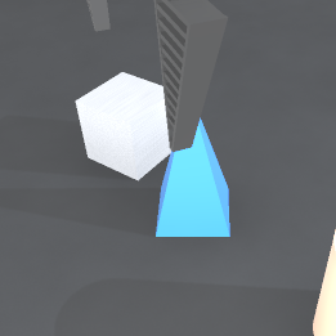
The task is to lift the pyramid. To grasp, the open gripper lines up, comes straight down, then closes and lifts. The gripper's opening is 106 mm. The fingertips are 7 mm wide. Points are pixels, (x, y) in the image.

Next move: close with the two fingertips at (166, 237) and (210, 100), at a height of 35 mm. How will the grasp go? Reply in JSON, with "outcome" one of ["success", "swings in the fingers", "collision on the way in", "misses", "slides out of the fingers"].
{"outcome": "success"}
